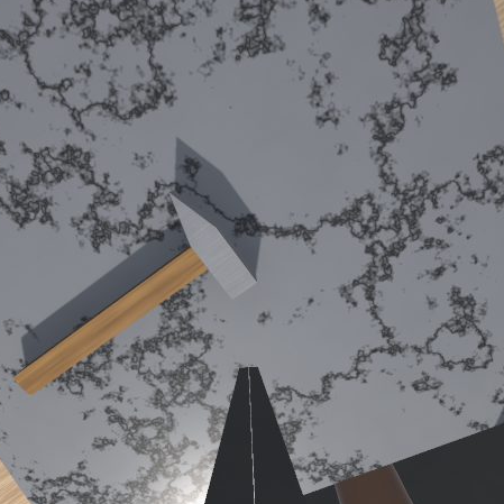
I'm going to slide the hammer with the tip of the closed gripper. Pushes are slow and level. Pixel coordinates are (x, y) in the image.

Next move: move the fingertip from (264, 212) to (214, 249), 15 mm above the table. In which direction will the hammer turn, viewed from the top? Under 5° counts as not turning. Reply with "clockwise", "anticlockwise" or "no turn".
no turn

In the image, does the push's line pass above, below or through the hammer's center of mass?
Through it
